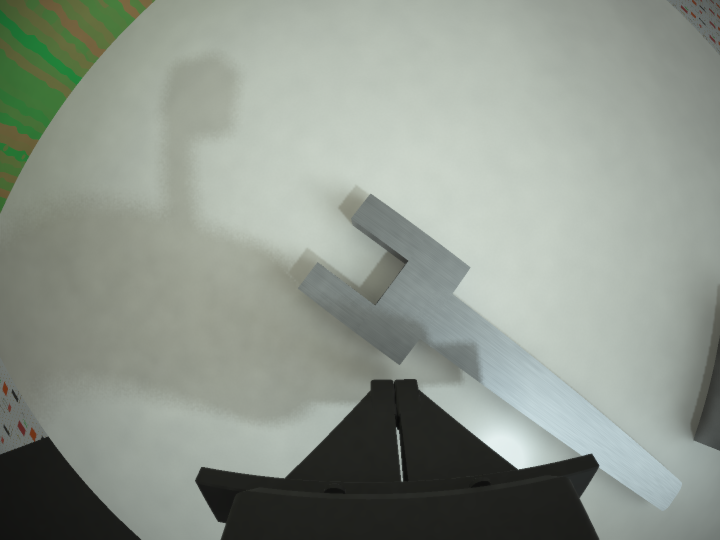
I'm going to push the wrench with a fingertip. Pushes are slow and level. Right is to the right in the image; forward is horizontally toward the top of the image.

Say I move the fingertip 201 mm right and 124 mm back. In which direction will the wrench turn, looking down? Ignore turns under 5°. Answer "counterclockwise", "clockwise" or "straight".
straight

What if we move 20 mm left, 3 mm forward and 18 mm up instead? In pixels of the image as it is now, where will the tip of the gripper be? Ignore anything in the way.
[337, 392]

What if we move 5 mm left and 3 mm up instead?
[381, 389]
